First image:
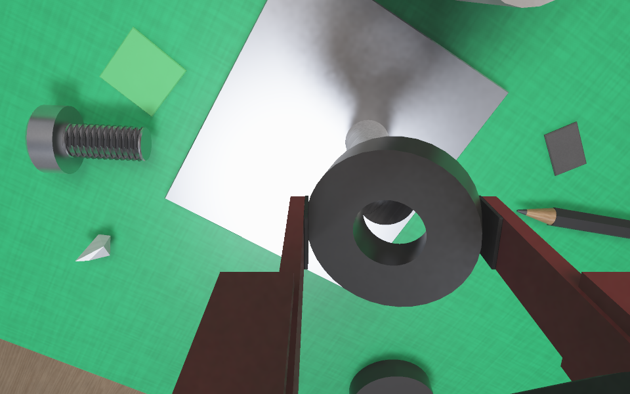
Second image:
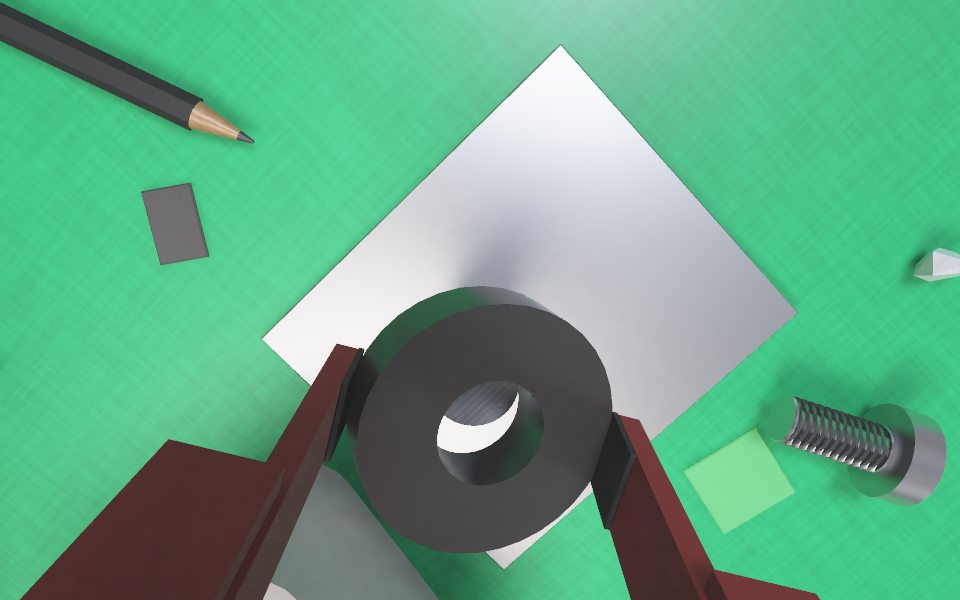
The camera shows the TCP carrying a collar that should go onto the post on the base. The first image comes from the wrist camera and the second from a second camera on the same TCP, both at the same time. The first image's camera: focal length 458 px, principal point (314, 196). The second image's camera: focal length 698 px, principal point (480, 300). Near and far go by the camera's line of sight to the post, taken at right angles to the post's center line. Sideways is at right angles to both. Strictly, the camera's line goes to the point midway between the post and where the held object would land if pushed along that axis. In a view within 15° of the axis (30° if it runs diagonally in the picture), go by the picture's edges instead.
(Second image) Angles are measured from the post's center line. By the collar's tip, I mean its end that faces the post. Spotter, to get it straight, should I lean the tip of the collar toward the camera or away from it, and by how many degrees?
Away from the camera, 5°

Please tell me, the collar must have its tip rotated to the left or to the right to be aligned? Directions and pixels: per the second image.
To the right.

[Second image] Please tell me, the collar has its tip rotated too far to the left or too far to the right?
Too far to the left.

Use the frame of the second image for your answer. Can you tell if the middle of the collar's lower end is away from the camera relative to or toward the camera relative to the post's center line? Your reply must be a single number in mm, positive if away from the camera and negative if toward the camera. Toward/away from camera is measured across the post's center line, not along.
+1
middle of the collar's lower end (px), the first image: (396, 213)
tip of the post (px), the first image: (387, 198)
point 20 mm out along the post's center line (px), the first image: (397, 226)
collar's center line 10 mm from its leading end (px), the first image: (390, 228)
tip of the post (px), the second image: (473, 382)
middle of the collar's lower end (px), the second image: (470, 405)
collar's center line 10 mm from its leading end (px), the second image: (485, 425)
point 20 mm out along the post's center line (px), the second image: (474, 412)
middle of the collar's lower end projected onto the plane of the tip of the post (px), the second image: (470, 385)
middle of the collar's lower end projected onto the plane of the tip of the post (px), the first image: (389, 196)

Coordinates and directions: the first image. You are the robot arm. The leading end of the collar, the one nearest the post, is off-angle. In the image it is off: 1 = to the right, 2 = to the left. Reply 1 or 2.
1

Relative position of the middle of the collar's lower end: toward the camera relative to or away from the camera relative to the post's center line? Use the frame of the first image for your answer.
toward

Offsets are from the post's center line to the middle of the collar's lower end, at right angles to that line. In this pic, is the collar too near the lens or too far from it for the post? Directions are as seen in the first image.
Too near
